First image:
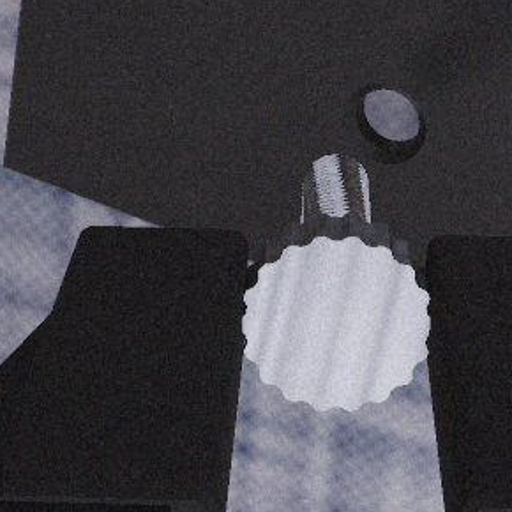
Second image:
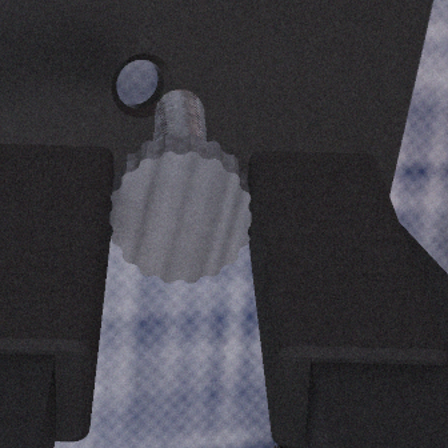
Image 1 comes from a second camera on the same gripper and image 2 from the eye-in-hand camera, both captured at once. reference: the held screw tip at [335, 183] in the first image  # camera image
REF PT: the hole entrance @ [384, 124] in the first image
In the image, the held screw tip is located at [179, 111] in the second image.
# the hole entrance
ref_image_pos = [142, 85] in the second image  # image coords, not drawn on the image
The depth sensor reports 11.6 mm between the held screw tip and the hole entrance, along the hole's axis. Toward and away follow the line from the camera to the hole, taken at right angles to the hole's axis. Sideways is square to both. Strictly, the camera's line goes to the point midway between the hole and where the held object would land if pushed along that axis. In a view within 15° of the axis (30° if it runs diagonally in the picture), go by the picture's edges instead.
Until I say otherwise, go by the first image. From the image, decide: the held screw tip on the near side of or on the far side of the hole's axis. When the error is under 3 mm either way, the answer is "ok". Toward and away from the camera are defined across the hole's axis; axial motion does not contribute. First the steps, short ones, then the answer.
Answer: The first image: tip at [335, 183], hole at [384, 124]
The second image: tip at [179, 111], hole at [142, 85]
Let g be the gap along the axis, d the offset away from the first image's camera, and s the offset to the right in the first image
s ≈ 0.0 mm
In the first image it looks 5.8 mm out along the axis: 0.51 g + 0.86 d = 5.8
In the second image it looks 0.2 mm across the axis (down is positive): -1.0 d + 0.01 s = 0.2
Solving: g = 11.7 mm, d = -0.2 mm
Answer: ok
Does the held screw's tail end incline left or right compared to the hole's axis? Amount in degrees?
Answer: right, 13°
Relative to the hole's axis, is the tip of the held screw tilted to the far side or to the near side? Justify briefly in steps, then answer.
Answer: Tip at [335, 183]
20 mm back along its center line: [336, 291]
If it were straight, that would be at [230, 312]
The difference has a component of 70.8 px to the near side
At about 12.2 px/mm, that's 70.8 / 12.2 = 5.8 mm
Its tail end leans asin(5.8 / 20) = 17° that way, so its tip points to the far side
Answer: far side
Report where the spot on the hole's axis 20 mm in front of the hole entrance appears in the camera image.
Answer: [293, 235]
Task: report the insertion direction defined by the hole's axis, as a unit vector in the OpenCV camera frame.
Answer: [0.36, -0.42, 0.83]
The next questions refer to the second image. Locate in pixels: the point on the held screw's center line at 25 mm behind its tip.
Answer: [180, 217]
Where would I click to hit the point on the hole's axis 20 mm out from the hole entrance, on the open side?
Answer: [212, 129]
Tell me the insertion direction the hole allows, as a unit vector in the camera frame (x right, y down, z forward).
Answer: [-0.34, -0.22, 0.91]
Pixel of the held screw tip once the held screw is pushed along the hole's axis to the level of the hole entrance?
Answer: [142, 87]
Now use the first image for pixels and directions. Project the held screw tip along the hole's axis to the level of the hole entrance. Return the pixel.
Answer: [385, 122]
